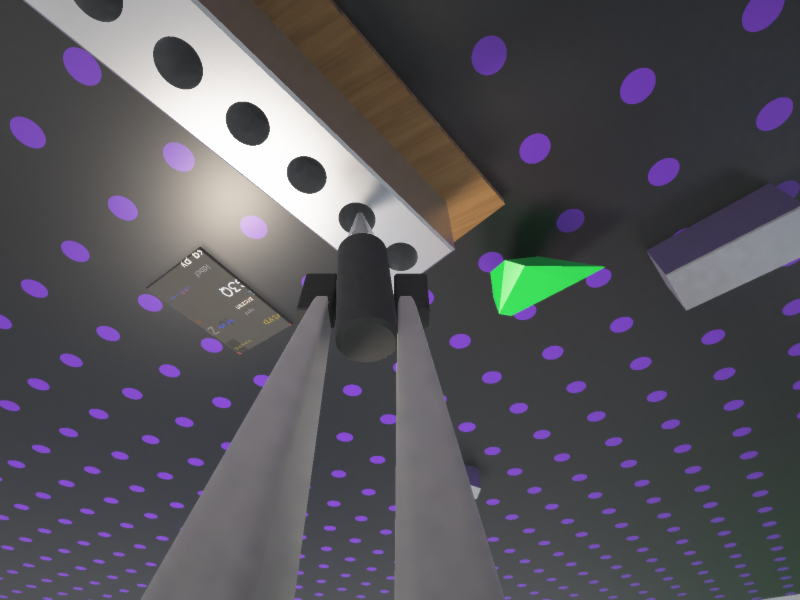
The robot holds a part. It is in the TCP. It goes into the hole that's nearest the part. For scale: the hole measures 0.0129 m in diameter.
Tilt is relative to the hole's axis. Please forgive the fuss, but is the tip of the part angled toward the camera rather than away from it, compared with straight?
No

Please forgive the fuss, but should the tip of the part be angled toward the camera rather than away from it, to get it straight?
Yes

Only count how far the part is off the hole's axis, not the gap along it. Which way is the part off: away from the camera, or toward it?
toward

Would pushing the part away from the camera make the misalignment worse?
No

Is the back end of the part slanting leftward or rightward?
It slants rightward.

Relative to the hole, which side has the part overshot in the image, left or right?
Right
